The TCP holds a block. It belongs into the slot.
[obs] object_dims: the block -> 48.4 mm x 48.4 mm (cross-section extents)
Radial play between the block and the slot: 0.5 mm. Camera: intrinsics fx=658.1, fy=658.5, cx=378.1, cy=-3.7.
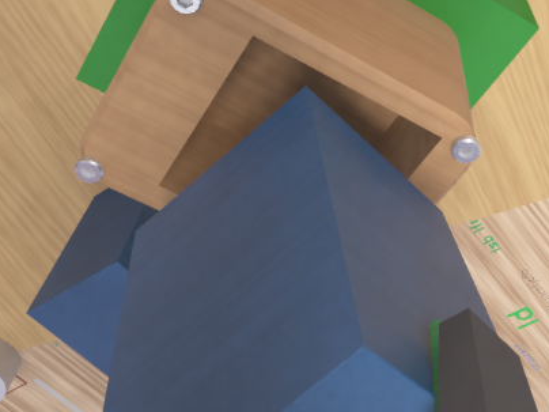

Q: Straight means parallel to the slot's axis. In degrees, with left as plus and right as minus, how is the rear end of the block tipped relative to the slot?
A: -12.2°
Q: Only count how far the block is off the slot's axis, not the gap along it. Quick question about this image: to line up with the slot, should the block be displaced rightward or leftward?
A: It should be displaced leftward.
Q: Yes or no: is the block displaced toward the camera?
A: No
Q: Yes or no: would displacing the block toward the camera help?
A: Yes
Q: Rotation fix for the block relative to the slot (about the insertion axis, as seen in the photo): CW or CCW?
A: CCW
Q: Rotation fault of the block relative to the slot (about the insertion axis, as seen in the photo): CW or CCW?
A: CW
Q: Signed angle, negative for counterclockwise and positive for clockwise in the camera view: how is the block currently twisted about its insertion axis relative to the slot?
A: 18.7°
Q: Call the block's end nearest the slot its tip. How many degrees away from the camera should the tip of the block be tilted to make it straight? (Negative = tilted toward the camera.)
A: -6.2°
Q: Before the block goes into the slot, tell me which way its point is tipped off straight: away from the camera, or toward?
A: Away
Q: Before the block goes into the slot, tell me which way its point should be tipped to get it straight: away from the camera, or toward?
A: Toward
